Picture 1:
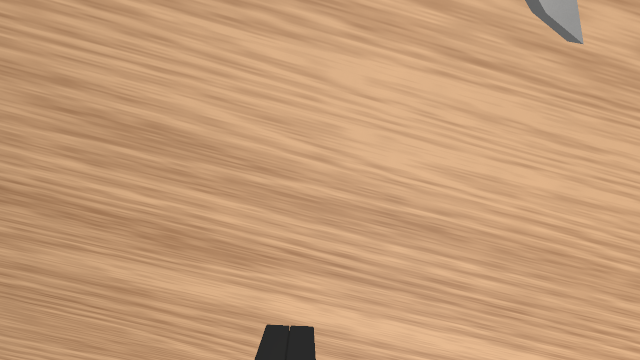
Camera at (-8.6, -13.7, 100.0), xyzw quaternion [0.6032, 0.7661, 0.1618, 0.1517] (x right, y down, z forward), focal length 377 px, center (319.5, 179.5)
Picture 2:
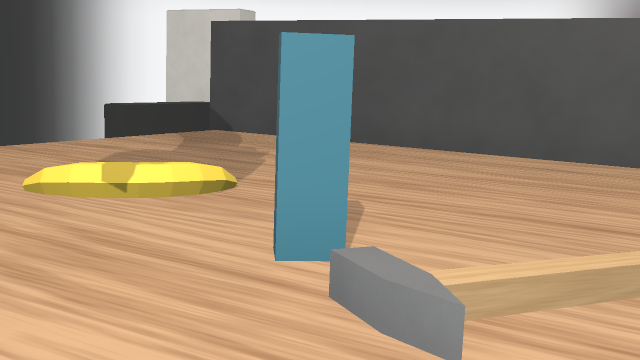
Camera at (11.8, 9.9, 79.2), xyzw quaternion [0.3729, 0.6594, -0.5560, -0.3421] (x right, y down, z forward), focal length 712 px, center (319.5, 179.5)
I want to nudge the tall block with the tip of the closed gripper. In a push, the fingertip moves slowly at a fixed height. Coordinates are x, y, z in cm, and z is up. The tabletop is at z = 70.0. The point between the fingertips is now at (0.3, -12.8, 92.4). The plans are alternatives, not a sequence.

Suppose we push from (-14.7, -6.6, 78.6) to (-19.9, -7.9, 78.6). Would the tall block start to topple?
Yes.

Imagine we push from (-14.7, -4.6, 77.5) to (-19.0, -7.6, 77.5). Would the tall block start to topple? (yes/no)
yes
